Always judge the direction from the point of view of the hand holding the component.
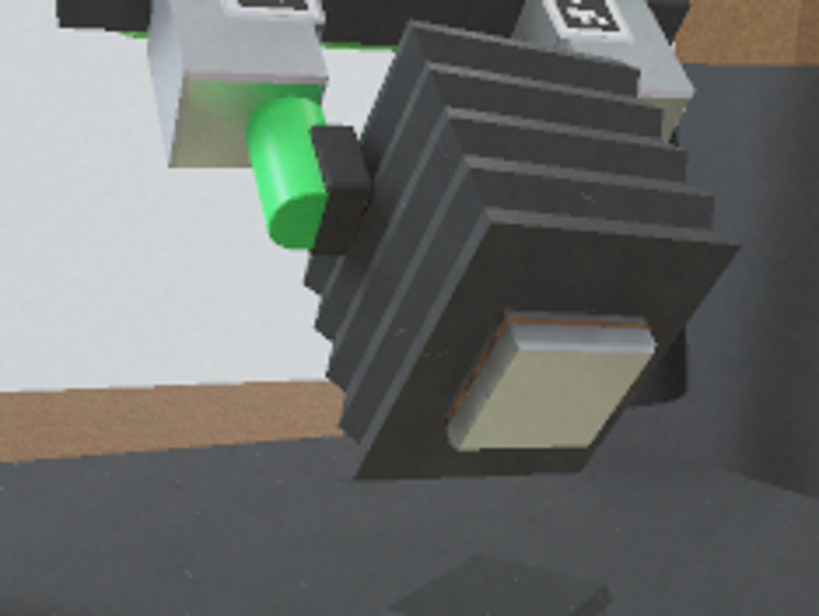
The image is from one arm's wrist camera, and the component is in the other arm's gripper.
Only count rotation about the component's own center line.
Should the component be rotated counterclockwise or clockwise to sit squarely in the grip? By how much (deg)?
clockwise, 7 degrees
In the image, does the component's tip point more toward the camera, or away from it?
toward
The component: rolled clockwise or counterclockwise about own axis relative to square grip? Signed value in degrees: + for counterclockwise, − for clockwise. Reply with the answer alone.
7
